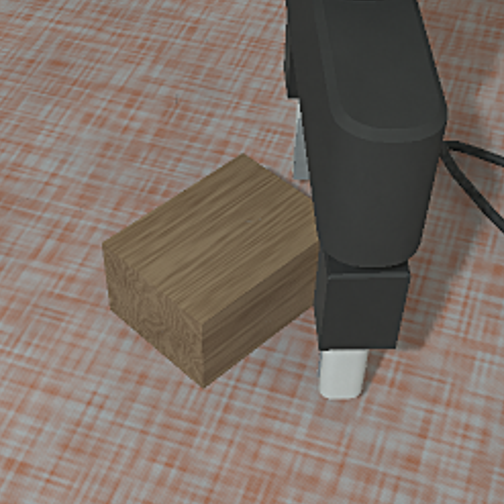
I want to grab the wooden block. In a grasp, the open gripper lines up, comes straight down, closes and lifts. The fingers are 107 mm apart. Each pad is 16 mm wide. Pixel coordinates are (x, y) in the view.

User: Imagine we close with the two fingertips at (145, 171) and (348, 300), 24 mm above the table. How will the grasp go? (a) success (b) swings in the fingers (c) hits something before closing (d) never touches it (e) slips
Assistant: a
